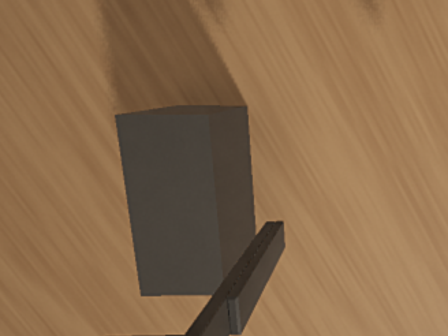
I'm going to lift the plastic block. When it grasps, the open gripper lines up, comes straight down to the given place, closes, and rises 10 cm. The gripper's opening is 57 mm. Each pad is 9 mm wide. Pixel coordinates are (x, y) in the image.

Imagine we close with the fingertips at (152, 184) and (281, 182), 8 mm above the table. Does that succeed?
Yes.
